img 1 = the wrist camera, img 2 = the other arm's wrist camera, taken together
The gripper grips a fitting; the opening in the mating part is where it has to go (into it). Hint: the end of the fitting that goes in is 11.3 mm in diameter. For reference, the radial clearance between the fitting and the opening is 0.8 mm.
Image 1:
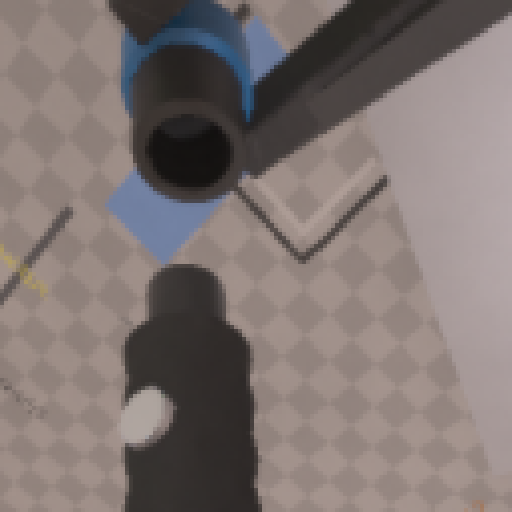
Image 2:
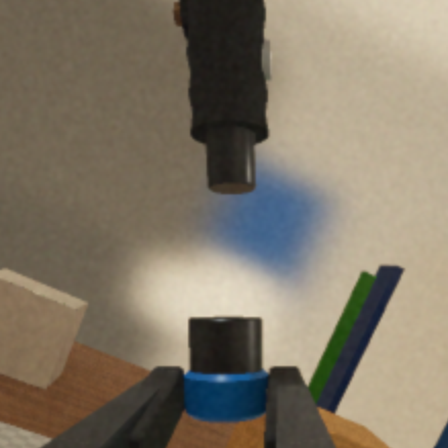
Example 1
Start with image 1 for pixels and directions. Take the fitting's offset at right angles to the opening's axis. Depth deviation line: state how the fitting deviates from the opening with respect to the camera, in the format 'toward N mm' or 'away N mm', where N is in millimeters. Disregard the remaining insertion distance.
toward 1.5 mm

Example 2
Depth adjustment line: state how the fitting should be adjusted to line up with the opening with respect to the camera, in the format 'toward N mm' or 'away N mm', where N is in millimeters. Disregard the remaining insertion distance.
away 1.5 mm

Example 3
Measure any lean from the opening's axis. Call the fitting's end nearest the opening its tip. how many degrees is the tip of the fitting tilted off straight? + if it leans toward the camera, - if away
+2°

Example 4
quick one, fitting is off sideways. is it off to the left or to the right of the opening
to the left

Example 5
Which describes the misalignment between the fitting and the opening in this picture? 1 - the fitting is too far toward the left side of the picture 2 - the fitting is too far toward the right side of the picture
1

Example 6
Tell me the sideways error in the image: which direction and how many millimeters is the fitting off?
Left, 1.6 mm
